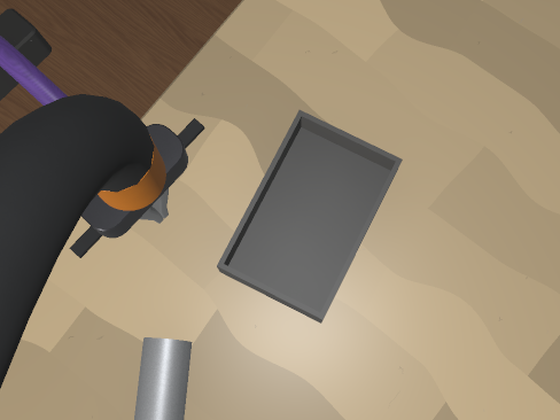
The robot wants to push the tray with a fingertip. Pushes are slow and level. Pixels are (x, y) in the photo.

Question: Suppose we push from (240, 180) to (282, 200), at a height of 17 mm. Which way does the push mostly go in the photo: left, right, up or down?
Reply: right

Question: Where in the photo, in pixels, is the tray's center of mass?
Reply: (310, 217)

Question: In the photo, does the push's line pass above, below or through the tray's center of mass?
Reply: Through it

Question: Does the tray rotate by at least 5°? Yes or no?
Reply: No
